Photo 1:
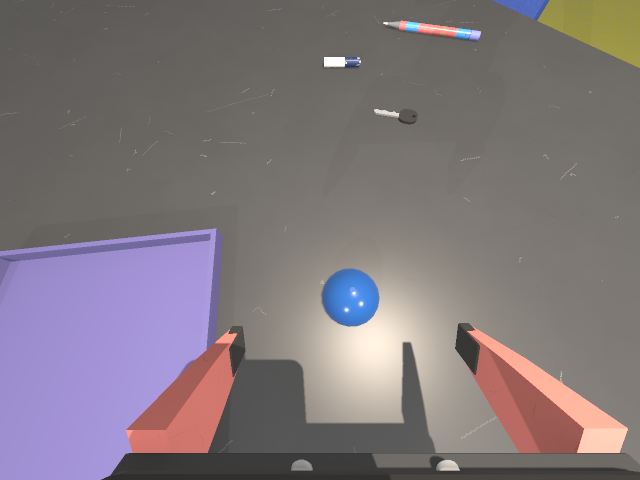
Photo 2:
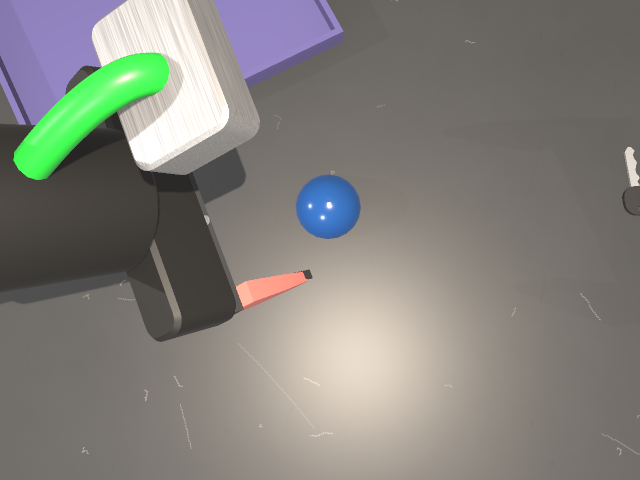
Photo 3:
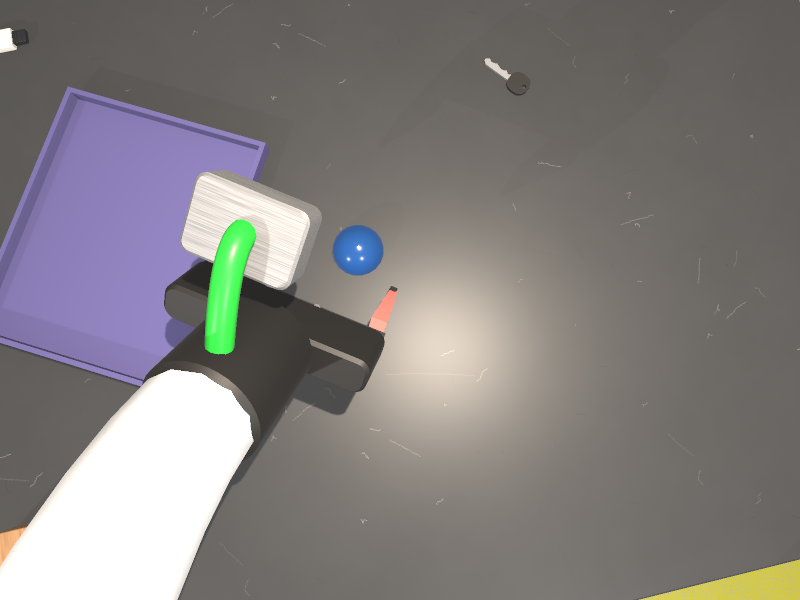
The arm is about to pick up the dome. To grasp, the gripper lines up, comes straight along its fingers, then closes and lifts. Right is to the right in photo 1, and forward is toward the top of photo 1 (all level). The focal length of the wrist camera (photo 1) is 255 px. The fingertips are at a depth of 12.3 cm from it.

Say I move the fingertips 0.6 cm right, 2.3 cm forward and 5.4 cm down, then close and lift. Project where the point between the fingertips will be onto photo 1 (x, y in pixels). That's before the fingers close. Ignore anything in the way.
[351, 308]

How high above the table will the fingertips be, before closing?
1.1 cm

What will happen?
It slips out of the fingers as they lift.
